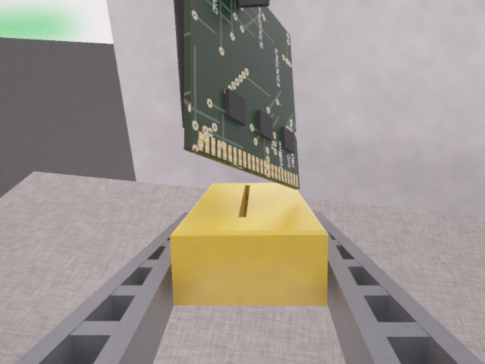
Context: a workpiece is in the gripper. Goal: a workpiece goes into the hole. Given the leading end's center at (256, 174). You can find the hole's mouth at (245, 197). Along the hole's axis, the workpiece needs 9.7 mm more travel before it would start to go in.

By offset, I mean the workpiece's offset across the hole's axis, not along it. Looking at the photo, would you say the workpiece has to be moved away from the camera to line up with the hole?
Yes
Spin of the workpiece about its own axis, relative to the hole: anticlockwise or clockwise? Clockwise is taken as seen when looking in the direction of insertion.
Clockwise
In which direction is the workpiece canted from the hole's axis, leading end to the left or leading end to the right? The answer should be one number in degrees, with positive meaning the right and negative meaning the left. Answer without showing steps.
+1
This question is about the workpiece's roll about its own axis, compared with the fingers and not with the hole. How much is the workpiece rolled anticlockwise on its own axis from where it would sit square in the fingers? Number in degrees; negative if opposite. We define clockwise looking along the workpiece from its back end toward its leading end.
-29
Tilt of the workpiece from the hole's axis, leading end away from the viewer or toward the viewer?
Toward
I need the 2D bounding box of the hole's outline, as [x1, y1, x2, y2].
[238, 185, 250, 216]
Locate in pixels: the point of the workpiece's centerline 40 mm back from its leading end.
(250, 26)
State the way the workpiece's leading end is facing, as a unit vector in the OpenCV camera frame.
[0.03, 0.98, -0.19]
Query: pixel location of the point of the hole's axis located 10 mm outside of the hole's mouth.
(245, 164)
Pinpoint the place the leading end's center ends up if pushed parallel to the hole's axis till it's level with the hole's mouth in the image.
(256, 213)
